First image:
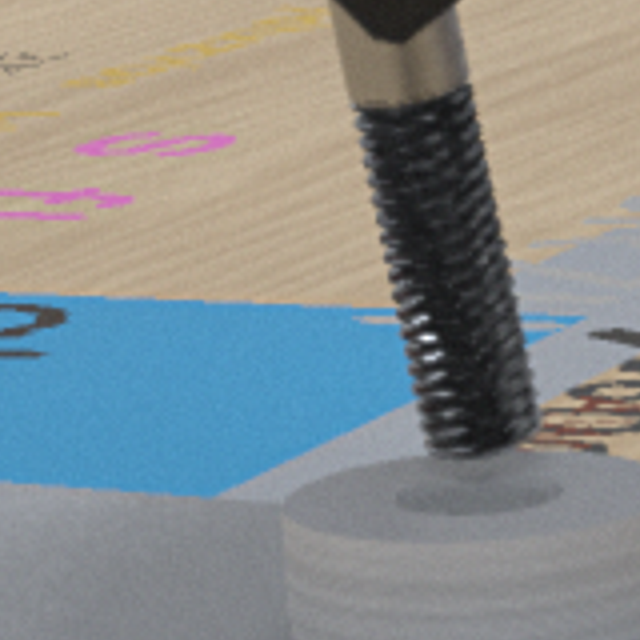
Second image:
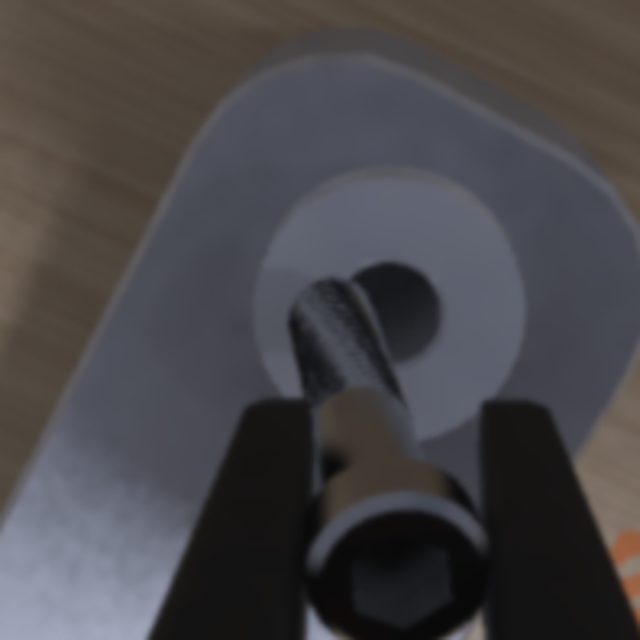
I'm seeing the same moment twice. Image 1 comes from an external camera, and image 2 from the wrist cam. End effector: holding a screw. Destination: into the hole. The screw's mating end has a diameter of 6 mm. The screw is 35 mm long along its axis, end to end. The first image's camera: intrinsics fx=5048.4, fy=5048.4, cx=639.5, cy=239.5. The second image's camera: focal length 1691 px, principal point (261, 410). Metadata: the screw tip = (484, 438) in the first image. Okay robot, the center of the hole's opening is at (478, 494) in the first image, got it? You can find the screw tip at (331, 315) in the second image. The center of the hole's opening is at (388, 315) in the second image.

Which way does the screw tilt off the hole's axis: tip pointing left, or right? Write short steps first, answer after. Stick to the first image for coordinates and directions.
Tip at (484, 438)
10 mm back along its center line: (443, 243)
If it were straight, that would be at (473, 232)
The difference has a component of 30.4 px left
At about 21.16 px/mm, that's 30.4 / 21.16 = 1.4 mm
Its back end leans asin(1.4 / 10) = 8° that way, so its tip points right
Answer: Right
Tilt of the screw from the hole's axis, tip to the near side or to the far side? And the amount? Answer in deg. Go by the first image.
8 degrees to the far side
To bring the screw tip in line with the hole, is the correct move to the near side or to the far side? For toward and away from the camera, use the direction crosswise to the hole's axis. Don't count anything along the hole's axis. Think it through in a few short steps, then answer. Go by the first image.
The first image: tip at (484, 438), hole at (478, 494)
The second image: tip at (331, 315), hole at (388, 315)
Let g be the gap along the axis, d the offset away from the first image's camera, and s the offset to the right in the first image
s ≈ 0.5 mm
In the first image it looks 2.7 mm out along the axis: 0.97 g + 0.23 d = 2.7
In the second image it looks -3.8 mm across the axis (right is positive): -1.0 d - 0.03 s = -3.8
Solving: g = 1.9 mm, d = 3.8 mm
Answer: Near side
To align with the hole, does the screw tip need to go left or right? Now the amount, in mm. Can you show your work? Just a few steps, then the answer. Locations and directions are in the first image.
Tip at (484, 438), hole at (478, 494)
Gap along the axis ≈ 1.8 mm
Pushed straight in, it lands at (487, 475)
Its miss has a component of 9.9 px right
Scale that way ≈ 21.07 px/mm
Offset = 9.9 / 21.07 = 0.5 mm
Answer: 0.5 mm left
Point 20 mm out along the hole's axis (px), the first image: (453, 75)
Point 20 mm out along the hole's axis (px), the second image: (386, 399)
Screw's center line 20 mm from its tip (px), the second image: (365, 447)
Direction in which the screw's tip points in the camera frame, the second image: [-0.06, -0.42, 0.90]
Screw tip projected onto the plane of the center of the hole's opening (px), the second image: (332, 309)
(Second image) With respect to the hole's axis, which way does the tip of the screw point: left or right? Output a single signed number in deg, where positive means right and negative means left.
-8
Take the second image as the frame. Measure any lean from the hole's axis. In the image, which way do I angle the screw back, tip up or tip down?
Tip down
